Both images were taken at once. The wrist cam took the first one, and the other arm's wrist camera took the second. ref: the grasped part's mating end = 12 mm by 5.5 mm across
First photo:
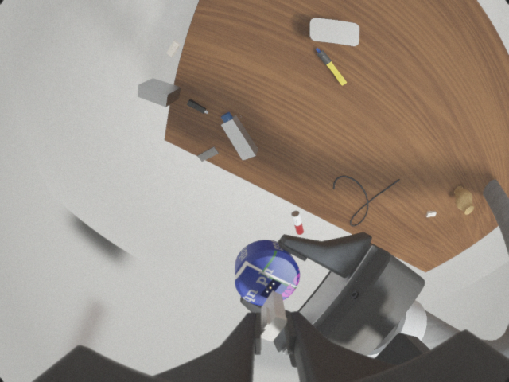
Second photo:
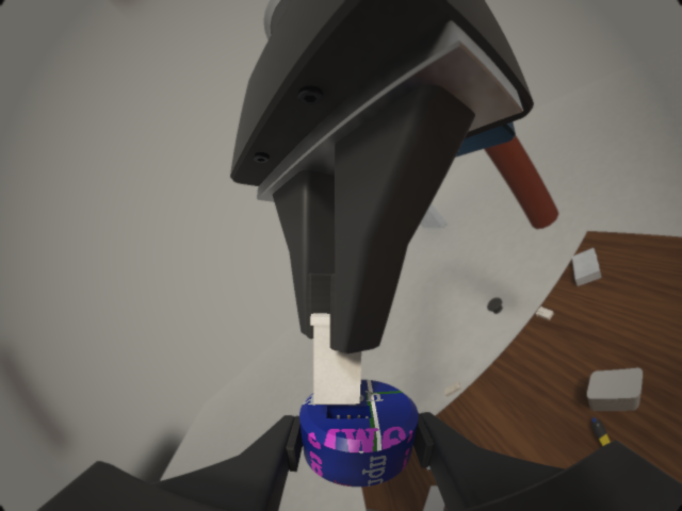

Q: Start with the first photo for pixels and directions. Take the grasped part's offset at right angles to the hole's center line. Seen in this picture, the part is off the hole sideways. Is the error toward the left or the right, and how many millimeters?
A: Toward the left, 1.3 mm

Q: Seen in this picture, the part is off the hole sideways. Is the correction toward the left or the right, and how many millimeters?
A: Toward the right, 1.3 mm

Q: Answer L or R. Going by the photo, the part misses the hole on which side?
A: L

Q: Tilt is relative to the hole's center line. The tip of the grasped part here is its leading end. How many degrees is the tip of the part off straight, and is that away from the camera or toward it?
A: 7°, away from the camera

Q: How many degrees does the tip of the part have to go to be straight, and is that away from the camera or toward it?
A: 7°, toward the camera

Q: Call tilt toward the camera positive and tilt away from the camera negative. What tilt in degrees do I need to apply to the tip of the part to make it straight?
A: +7°

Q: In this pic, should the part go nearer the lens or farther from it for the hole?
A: Nearer

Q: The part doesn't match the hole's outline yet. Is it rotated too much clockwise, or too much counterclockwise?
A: It's rotated too much counterclockwise.

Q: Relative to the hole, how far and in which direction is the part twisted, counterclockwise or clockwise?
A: It's twisted 4° counterclockwise.

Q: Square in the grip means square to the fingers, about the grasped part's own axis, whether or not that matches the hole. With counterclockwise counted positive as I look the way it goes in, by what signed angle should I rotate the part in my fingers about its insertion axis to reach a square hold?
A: 28°

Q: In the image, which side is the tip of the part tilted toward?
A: Right

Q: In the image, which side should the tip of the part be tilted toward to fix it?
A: Left
